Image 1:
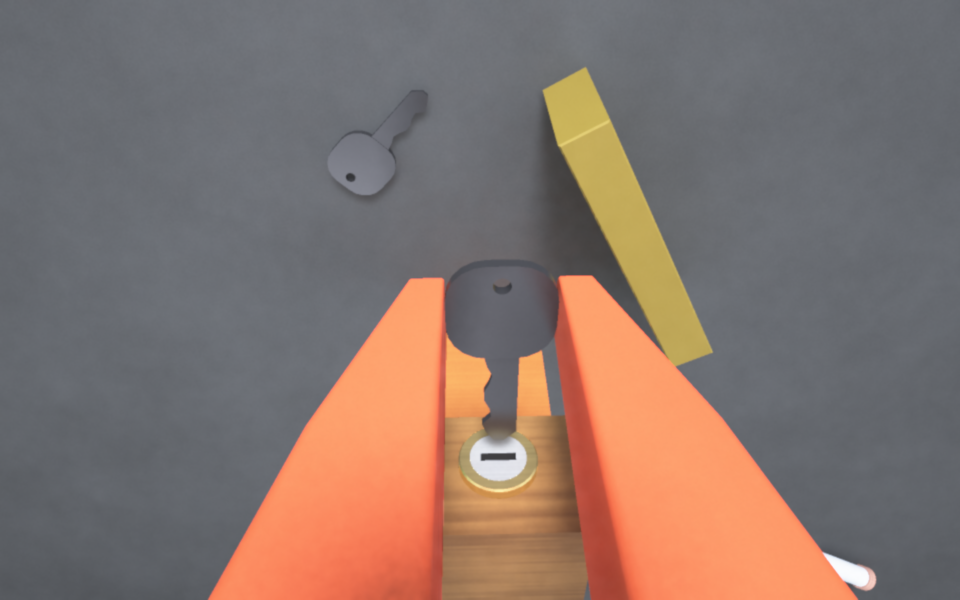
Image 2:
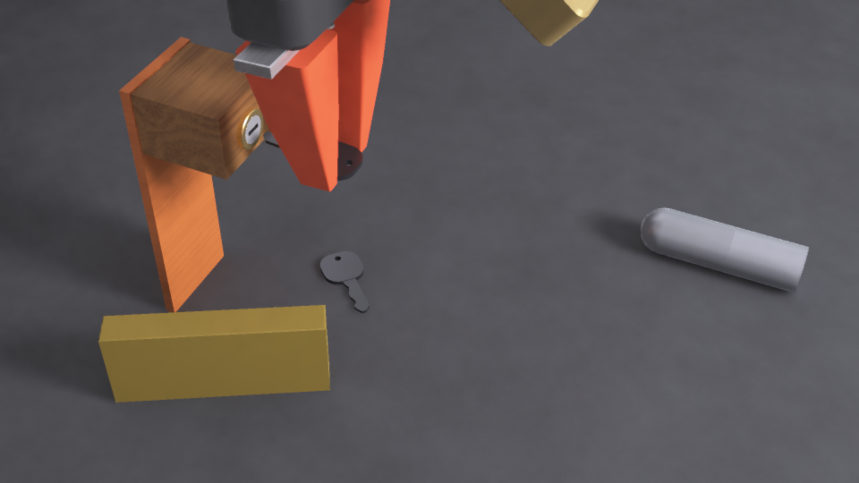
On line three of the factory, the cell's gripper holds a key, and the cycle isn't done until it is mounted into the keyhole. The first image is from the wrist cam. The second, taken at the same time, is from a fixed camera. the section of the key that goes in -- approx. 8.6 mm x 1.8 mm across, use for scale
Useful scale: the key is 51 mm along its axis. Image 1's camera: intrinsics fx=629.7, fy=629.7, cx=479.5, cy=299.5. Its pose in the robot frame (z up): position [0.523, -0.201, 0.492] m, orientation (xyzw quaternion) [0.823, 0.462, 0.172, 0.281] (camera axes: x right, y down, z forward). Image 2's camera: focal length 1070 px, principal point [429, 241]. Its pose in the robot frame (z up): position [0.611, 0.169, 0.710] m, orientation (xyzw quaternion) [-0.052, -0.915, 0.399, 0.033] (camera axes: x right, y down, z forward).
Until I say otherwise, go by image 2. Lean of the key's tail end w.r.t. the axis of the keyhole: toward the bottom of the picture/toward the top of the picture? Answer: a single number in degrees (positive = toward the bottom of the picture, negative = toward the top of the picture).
3
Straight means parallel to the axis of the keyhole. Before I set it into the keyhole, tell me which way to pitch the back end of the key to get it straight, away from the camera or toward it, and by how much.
Toward the camera by 2°
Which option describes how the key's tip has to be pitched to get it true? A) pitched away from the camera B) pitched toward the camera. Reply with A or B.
A
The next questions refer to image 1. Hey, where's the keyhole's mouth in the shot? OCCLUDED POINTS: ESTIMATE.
[498, 456]
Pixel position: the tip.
[498, 437]
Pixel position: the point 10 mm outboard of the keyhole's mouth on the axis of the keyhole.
[498, 431]
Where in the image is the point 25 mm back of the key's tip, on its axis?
[500, 361]
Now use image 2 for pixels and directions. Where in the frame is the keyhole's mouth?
[253, 129]
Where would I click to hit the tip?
[264, 134]
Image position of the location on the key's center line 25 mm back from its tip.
[309, 150]
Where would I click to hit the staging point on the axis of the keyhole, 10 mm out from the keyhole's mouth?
[270, 134]
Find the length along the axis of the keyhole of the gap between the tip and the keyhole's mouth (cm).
0.64 cm
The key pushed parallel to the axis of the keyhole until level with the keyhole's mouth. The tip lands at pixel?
[253, 131]
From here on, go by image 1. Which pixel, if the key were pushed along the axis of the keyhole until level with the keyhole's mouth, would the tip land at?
[498, 453]
